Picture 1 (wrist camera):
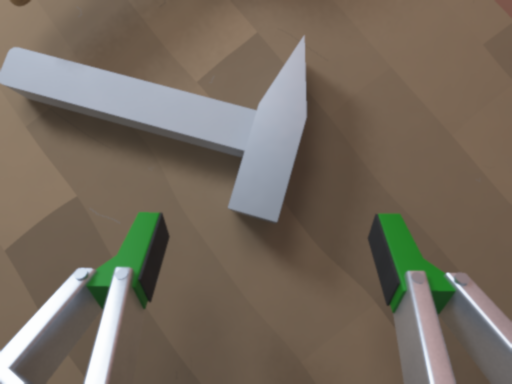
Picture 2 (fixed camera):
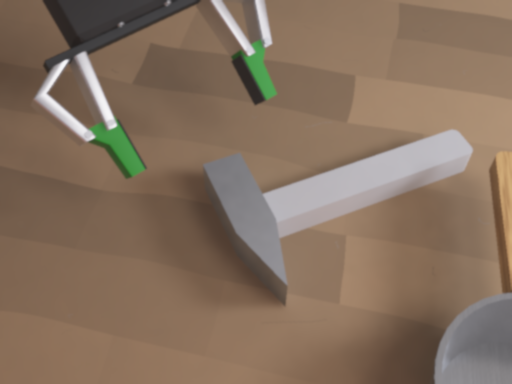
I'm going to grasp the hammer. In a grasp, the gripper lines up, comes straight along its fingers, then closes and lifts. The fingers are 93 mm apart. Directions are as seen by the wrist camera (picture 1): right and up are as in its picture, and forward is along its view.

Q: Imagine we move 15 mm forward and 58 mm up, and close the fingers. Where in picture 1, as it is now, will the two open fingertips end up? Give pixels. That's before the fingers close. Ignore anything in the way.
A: (174, 106) and (360, 105)

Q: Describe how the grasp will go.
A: The fingers miss it, and close on air.
